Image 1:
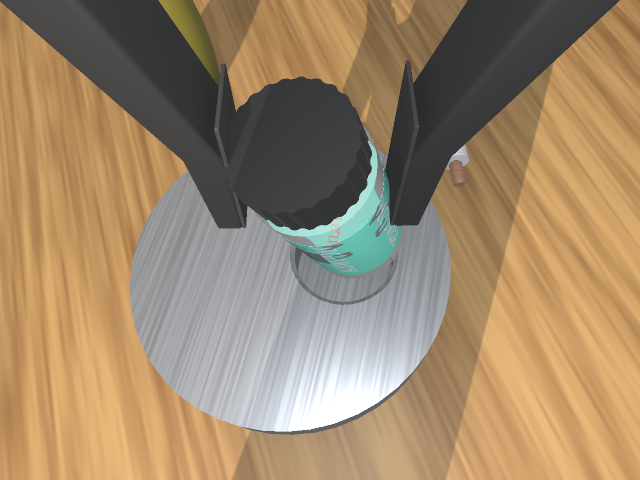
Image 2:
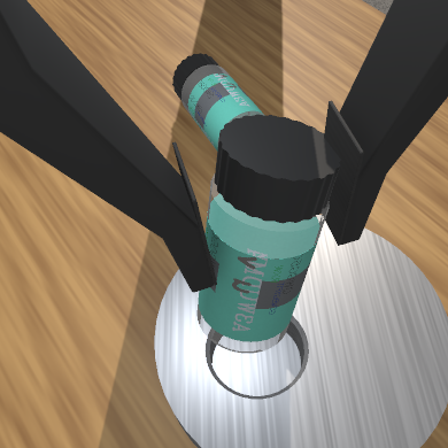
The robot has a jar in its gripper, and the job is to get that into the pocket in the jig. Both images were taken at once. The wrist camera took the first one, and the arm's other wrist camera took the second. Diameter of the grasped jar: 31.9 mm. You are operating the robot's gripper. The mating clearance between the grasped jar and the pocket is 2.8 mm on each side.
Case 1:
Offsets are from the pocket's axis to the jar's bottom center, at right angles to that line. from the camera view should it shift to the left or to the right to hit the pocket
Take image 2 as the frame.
to the right
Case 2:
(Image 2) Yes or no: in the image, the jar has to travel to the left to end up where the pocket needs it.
No
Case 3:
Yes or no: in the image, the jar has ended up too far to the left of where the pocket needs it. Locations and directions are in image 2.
Yes
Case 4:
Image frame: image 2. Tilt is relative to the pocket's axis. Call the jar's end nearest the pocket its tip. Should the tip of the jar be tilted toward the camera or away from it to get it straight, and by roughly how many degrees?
Away from the camera, 12°
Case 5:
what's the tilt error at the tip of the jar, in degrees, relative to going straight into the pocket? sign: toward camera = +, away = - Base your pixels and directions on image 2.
+12°
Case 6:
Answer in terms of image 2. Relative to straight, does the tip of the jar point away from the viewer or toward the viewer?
toward
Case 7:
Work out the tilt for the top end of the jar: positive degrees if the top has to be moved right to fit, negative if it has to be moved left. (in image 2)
-8°
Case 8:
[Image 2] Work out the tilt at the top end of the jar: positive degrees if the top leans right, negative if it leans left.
+8°
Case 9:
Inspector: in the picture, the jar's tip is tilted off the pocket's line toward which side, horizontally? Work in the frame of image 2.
Left
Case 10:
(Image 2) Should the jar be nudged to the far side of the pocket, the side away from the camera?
No
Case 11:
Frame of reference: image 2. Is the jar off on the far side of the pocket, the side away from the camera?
Yes
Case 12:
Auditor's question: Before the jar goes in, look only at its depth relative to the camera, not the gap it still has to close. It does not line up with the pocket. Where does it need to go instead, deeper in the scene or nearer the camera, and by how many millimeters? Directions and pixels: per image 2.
Nearer the camera, 1.2 mm
